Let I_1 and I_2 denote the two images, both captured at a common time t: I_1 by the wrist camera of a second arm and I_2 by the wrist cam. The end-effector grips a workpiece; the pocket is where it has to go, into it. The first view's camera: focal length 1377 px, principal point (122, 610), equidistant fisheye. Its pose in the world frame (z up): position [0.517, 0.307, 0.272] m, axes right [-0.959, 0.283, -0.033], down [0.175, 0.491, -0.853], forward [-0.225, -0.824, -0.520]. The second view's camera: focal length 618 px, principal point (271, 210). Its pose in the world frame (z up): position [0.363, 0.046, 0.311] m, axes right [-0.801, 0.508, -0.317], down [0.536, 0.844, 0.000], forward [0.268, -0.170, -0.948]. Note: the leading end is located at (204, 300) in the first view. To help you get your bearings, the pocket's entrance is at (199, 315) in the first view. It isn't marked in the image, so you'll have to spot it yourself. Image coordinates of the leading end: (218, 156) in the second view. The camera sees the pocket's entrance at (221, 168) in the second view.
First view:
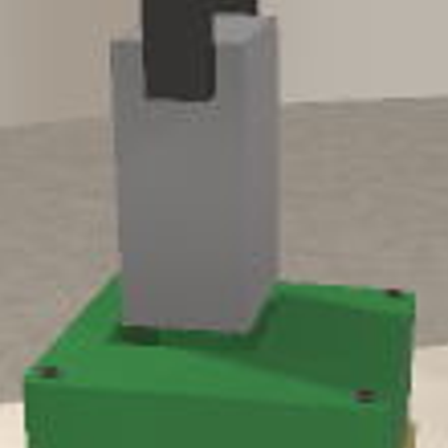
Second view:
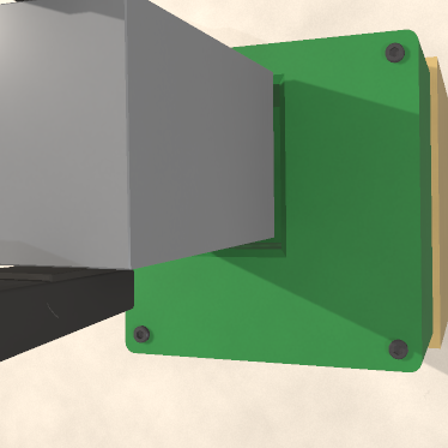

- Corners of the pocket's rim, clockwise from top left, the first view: (157, 285), (276, 293), (246, 349), (113, 340)
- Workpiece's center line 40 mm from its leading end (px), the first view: (200, 143)
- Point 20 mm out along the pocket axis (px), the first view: (197, 237)
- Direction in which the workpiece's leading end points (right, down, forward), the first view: [0.04, 0.84, 0.54]
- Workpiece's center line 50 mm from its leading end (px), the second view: (109, 142)
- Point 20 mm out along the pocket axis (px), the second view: (187, 162)
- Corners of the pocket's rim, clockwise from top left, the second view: (166, 91), (277, 82), (279, 249), (168, 248)
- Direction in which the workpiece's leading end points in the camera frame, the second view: [0.32, -0.03, 0.95]
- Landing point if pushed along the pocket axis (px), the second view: (223, 157)
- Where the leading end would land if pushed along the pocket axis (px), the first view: (204, 312)

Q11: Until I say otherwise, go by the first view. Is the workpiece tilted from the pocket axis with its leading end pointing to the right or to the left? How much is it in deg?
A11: 0°

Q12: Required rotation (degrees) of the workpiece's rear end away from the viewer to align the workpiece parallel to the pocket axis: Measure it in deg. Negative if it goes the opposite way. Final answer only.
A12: 2

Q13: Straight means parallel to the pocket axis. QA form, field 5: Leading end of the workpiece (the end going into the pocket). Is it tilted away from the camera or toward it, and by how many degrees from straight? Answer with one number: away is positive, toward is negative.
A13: 2°

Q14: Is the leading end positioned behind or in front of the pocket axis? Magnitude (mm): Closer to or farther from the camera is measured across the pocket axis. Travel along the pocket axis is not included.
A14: Behind, 2 mm

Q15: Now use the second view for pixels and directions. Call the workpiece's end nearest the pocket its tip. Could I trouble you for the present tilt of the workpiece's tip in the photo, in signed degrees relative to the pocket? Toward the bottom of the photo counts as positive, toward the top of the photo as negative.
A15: -2°

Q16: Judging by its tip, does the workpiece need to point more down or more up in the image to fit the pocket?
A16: down
